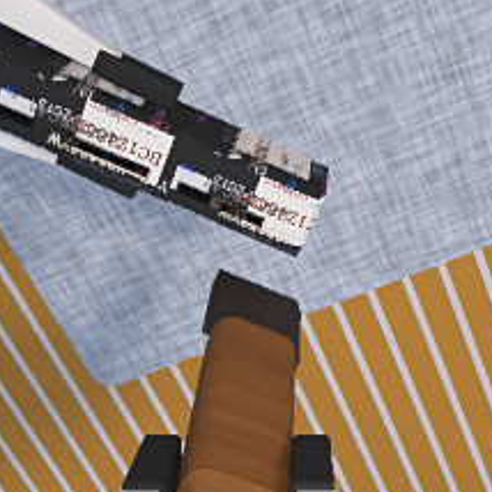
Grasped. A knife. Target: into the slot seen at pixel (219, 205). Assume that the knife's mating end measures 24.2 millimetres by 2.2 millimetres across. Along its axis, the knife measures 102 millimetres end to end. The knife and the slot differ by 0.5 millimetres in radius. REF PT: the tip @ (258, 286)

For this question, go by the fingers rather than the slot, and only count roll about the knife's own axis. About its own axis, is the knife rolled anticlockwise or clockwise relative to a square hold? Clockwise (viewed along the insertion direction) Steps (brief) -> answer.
Across its tip, its midline runs from (219, 270) to (296, 301)
Square in the fingers, that would run from (216, 285) to (299, 286)
So it's rolled about 24° clockwise
=> clockwise

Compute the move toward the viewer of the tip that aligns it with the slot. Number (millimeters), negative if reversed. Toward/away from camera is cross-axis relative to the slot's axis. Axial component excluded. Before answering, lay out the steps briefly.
Tip at (258, 286), slot at (219, 205)
Gap along the axis ≈ 29.6 mm
Pushed straight in, it lands at (267, 243)
Its miss has a component of 22.8 px away from the viewer
Scale that way ≈ 3.2 px/mm
Offset = 22.8 / 3.2 = 7.1 mm
=> 7.1

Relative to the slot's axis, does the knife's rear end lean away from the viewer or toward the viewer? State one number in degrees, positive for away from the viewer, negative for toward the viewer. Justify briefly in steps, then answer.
If it were straight, the knife would be seen about 26° from end-on
It's seen about 24° from end-on
Its rear end leans 26 - 24 = 2° toward the viewer, so its tip points away from the viewer
=> -2
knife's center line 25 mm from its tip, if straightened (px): (248, 329)
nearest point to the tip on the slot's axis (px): (205, 245)
